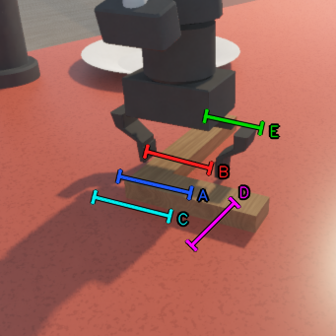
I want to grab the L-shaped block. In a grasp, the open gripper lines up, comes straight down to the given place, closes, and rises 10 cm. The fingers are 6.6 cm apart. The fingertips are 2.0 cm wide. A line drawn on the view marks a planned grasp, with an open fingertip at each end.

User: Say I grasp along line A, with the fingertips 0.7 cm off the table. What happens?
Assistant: A finger hits the L-shaped block on the way in.
